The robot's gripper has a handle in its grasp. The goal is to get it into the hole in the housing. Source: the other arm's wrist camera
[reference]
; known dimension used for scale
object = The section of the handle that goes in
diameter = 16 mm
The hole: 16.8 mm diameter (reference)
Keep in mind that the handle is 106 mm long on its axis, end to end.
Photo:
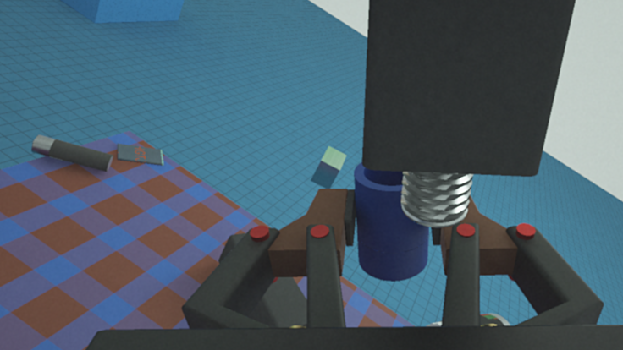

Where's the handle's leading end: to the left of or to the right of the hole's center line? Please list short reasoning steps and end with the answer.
Tip at x=433, y=208, hole at x=392, y=171
Gap along the axis ≈ 3.5 mm
Pushed straight in, it lands at x=433, y=220
Its miss has a component of 41.1 px to the right
Scale that way ≈ 3.8 px/mm
Offset = 41.1 / 3.8 = 10.8 mm
So: Right
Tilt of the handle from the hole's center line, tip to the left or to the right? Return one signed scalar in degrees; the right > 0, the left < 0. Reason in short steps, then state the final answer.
Tip at x=433, y=208
30 mm back along its center line: x=448, y=86
If it were straight, that would be at x=439, y=84
The difference has a component of 8.7 px to the right
At about 4.96 px/mm, that's 8.7 / 4.96 = 1.8 mm
Its rear end leans asin(1.8 / 30) = 3° that way, so its tip points to the left
So: -3
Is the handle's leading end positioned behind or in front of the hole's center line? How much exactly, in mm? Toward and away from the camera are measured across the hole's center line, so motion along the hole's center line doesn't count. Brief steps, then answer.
Tip at x=433, y=208, hole at x=392, y=171
Gap along the axis ≈ 3.5 mm
Pushed straight in, it lands at x=433, y=220
Its miss has a component of 48.4 px toward the viewer
Scale that way ≈ 1.96 px/mm
Offset = 48.4 / 1.96 = 24.7 mm
So: In front, 24.7 mm
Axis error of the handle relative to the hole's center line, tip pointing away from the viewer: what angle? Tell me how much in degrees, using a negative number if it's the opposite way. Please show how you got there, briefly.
If it were straight, the handle would be seen about 57° from end-on
It's seen about 55° from end-on
Its rear end leans 57 - 55 = 2° toward the viewer, so its tip points away from the viewer
So: 2
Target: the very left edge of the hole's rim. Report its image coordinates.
x=363, y=170
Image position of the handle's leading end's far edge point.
x=432, y=191
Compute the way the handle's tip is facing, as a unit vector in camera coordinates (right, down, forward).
[-0.05, 0.87, 0.50]
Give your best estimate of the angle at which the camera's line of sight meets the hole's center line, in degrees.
62°
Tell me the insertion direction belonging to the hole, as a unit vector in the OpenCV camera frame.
[0.00, 0.89, 0.46]
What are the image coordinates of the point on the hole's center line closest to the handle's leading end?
x=392, y=160
